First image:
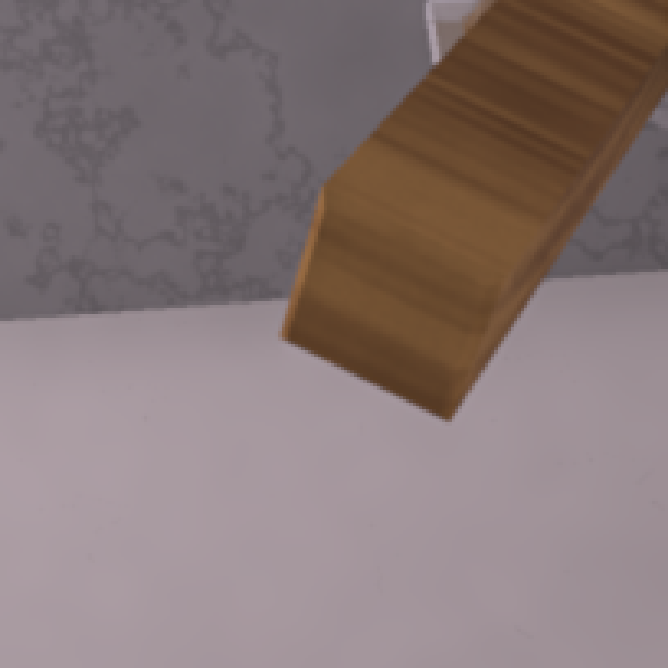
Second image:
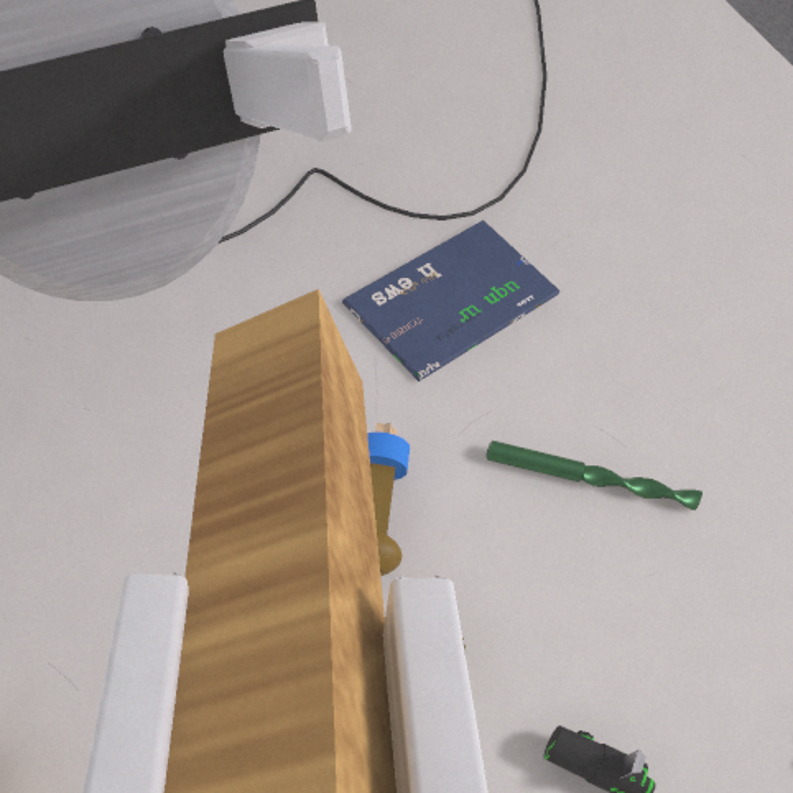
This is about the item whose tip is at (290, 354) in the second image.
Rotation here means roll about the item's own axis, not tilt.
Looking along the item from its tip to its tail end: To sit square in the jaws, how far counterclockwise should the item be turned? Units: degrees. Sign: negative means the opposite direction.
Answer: 26
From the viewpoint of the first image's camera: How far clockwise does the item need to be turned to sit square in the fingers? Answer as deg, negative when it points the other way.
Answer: -26
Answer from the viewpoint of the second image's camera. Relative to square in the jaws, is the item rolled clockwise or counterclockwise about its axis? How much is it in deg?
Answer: 26° counterclockwise
